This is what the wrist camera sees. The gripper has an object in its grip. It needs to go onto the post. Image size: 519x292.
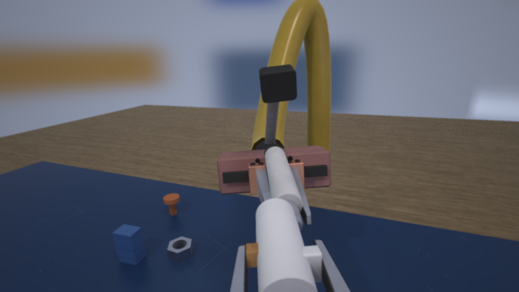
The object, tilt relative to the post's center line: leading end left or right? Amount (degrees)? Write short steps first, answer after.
Leading end at [274, 214]
30 mm back along its center line: [281, 253]
If it were straight, that would be at [281, 253]
The difference has a component of 0.0 px right
At about 2.25 px/mm, that's 0.0 / 2.25 = 0.0 mm
Its rear end leans asin(0.0 / 30) = 0° that way
Final answer: 0 deg
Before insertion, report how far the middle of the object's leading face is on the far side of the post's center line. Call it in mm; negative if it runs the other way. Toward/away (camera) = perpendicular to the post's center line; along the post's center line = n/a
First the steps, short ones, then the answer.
Leading end at [274, 214], post at [293, 227]
Gap along the axis ≈ 2.3 mm
Pushed straight on, it lands at [274, 212]
Its miss has a component of 17.9 px closer to the camera
Scale that way ≈ 1.5 px/mm
Offset = 17.9 / 1.5 = 11.9 mm
Final answer: -11.9
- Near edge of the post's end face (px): [291, 220]
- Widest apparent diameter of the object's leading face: 38 px
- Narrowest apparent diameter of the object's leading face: 33 px
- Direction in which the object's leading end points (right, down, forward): [-0.03, -0.33, 0.94]
